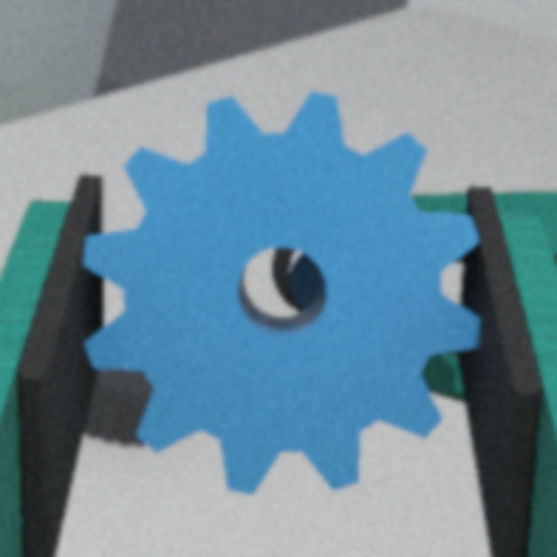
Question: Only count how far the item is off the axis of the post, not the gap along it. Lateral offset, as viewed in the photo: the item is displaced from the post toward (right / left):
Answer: Left
